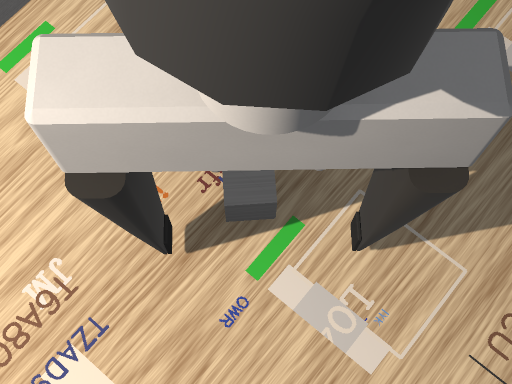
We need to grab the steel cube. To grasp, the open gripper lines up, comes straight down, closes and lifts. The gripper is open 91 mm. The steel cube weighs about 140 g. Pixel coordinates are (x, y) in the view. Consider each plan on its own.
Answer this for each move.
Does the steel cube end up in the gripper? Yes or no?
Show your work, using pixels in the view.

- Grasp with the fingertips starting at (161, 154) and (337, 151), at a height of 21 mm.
Way in: clear.
The fingers overlap it by 5 mm from their tips.
Width at the pads: 25 mm
Once gripped, the pads press on it head-on.
Weight: about 140 g
Center of mass: (249, 188), 12 mm horizontally from the middle of where it's gripped
The pads can hold that.
Answer: Yes

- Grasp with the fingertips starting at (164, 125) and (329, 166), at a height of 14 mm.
Way in: clear.
The fingers overlap it by 12 mm from their tips.
They only catch its edge, so the first finger pushes it aside.
Answer: No
